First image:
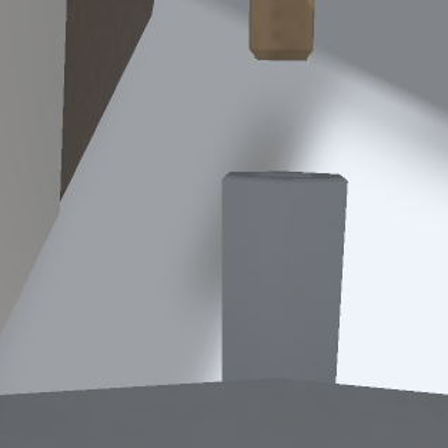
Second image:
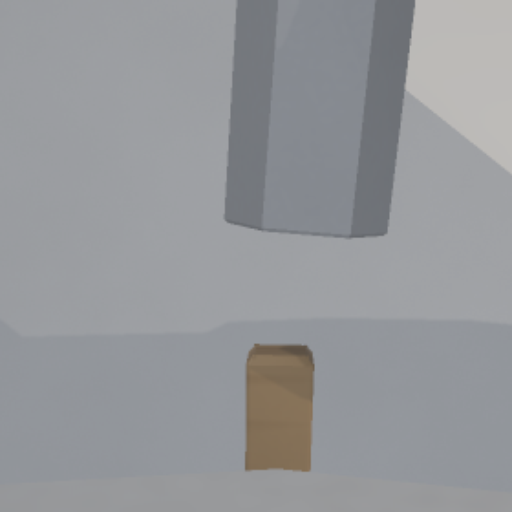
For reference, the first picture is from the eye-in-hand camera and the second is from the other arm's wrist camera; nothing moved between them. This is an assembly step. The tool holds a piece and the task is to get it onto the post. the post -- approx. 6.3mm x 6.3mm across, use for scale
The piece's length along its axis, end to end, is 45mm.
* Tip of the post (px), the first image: [281, 59]
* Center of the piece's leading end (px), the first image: [284, 174]
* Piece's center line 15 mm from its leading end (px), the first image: [280, 310]
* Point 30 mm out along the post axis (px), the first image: [276, 332]
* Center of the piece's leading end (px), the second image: [305, 229]
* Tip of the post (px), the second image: [280, 349]
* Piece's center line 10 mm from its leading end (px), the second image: [316, 110]
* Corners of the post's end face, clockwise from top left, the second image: [254, 343], [307, 344], [308, 356], [252, 355]
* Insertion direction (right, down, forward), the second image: [-0.02, 0.94, 0.34]
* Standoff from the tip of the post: 11.3 mm
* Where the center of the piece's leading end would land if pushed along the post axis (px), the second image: [301, 351]
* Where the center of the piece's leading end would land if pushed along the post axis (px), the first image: [287, 59]
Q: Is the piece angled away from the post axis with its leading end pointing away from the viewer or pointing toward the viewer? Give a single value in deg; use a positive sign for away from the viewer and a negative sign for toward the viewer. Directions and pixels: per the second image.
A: 0
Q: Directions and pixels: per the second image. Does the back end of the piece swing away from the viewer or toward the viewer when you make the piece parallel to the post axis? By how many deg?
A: 0°
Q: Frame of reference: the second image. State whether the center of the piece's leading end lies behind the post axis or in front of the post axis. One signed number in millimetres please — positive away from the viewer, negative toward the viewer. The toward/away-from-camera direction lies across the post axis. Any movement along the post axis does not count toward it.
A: -0.6
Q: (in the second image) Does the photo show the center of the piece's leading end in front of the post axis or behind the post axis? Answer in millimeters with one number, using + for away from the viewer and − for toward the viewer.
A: -0.6
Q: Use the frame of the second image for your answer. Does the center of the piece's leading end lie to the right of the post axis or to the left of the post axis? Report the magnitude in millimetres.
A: Right, 2.0 mm
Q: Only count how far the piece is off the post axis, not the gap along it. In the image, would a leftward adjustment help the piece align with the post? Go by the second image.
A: Yes
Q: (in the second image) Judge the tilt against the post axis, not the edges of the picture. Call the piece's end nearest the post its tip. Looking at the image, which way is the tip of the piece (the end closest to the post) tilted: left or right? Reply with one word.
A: left
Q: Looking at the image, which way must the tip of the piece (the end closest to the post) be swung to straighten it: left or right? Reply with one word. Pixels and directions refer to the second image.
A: right
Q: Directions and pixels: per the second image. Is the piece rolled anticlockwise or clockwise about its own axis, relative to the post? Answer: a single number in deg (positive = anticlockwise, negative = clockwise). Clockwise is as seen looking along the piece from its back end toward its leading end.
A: -1
